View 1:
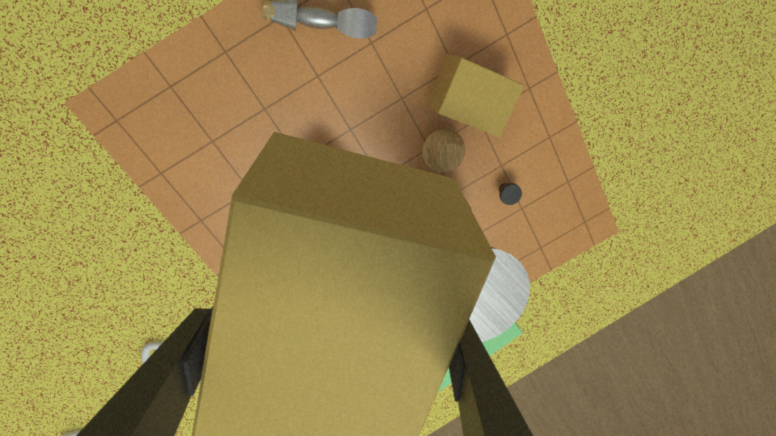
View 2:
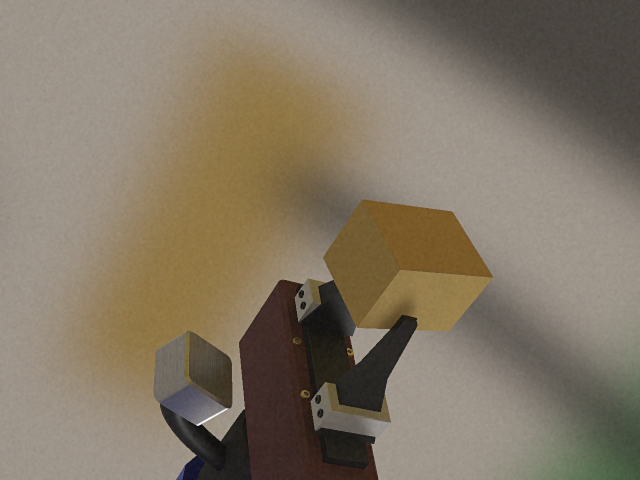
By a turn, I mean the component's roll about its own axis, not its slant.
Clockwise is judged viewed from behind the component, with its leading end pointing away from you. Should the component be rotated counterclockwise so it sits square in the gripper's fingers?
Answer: Yes
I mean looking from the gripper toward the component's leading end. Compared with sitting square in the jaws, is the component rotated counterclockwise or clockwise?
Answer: Clockwise
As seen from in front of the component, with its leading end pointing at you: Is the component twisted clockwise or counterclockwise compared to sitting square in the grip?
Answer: Counterclockwise
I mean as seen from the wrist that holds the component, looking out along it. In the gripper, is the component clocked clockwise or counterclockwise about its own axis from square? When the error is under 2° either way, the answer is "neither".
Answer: Clockwise
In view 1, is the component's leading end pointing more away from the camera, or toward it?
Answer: Away
